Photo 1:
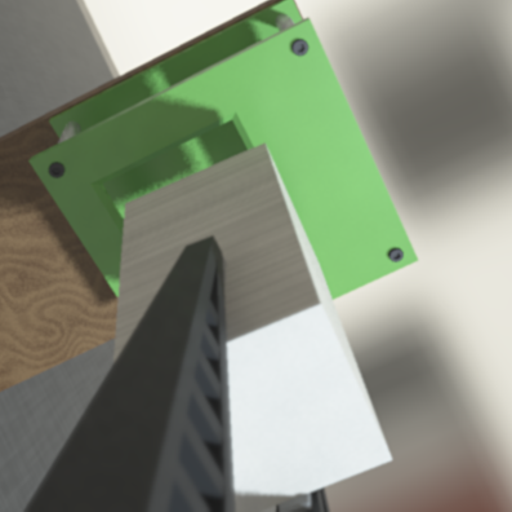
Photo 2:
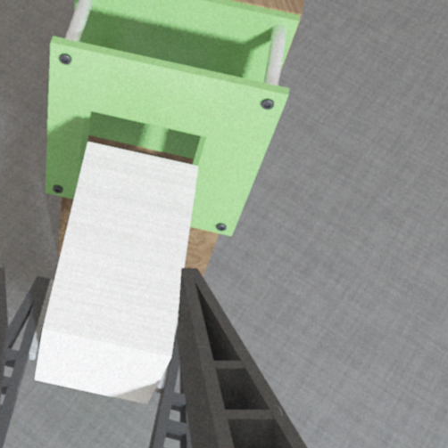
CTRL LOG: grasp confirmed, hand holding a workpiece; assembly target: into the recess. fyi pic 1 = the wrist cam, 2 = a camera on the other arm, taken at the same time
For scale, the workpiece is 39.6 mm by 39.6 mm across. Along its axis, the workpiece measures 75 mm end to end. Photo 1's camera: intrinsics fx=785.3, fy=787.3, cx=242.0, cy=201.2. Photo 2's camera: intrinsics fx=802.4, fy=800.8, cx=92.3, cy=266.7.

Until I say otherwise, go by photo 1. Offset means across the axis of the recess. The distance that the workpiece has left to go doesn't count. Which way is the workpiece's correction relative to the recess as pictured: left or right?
Left
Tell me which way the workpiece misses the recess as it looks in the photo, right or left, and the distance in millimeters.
Right, 6.5 millimeters
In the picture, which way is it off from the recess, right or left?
right
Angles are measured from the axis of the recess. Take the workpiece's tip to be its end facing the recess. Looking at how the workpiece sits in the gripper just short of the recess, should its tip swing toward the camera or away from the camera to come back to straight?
Its tip should swing 3° away from the camera.
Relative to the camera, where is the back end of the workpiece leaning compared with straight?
Away from the camera
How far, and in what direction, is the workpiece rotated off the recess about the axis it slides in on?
3 degrees clockwise
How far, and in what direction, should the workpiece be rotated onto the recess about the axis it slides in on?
3 degrees counterclockwise
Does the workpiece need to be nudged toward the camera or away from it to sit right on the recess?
Away from it
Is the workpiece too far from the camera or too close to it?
Too close to the camera, by 1.4 mm.
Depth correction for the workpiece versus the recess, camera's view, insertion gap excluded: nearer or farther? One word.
farther
